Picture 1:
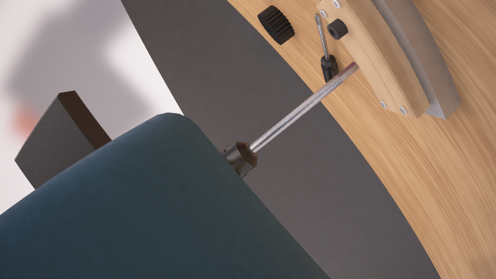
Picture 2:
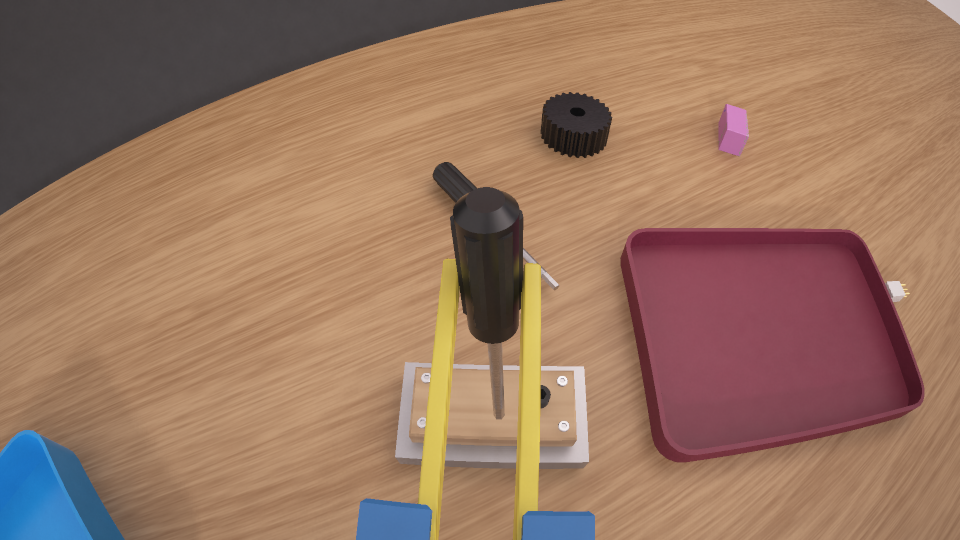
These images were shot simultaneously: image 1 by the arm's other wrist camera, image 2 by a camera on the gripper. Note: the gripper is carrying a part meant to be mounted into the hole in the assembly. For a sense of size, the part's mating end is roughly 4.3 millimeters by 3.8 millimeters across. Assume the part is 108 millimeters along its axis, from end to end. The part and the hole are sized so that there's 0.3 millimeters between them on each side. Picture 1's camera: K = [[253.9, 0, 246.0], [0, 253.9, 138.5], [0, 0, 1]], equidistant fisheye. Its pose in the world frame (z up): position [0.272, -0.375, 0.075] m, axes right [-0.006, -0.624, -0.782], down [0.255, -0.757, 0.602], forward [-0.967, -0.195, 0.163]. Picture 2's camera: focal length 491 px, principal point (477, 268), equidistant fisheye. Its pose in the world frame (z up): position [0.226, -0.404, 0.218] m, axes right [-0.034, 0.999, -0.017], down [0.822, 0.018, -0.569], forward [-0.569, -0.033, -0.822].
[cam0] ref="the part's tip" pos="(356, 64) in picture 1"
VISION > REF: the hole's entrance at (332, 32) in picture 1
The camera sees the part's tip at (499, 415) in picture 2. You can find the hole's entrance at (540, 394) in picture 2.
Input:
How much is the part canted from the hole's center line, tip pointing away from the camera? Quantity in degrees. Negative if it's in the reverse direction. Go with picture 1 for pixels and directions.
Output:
-7
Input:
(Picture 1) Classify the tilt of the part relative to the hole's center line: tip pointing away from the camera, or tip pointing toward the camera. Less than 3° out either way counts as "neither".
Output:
Toward
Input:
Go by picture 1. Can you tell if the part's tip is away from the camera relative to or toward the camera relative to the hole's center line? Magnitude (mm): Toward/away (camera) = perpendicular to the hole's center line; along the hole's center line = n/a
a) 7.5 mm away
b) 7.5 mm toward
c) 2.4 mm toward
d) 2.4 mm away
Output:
b
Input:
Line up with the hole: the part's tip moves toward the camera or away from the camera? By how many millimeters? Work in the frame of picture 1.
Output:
Away, 7.5 mm
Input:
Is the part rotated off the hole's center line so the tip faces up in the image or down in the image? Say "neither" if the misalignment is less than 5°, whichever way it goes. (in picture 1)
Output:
neither
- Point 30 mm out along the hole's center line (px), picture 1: (282, 70)
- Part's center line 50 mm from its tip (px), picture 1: (269, 135)
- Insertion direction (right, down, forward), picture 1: [0.78, -0.60, -0.16]
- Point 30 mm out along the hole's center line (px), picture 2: (549, 364)
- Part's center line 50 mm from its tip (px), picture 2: (495, 348)
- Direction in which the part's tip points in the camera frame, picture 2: [0.06, 0.65, 0.75]
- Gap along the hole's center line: 2.9 mm
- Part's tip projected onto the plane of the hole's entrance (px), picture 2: (499, 417)
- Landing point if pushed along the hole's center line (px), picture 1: (361, 61)
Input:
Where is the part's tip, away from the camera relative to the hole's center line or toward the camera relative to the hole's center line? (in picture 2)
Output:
Toward
